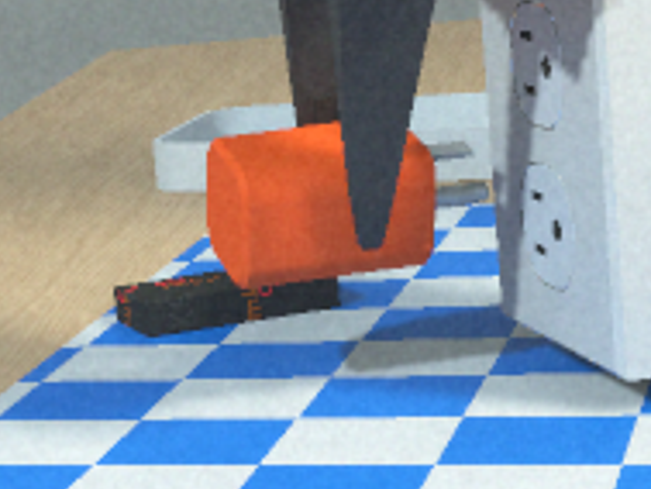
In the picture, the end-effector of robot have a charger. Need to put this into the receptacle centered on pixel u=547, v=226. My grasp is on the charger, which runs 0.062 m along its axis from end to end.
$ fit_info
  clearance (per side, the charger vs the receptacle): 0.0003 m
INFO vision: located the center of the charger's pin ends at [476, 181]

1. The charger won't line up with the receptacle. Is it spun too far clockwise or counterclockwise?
It's spun 16° too far clockwise.

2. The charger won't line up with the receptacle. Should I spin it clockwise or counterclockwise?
Spin it 16° counterclockwise.

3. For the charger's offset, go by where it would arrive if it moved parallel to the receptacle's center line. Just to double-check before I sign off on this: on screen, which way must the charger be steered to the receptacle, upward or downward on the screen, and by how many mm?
Downward, 13 mm

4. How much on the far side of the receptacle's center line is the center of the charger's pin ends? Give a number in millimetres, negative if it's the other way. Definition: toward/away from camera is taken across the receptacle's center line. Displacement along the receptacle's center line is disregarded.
17

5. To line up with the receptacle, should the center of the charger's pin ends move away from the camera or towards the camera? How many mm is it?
towards, 17 mm
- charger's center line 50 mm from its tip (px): [271, 207]
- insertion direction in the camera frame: [0.99, -0.13, 0.05]
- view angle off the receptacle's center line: 70°
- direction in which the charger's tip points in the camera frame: [0.99, -0.13, 0.09]
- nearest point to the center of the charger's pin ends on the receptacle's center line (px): [507, 231]
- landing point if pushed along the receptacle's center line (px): [514, 176]
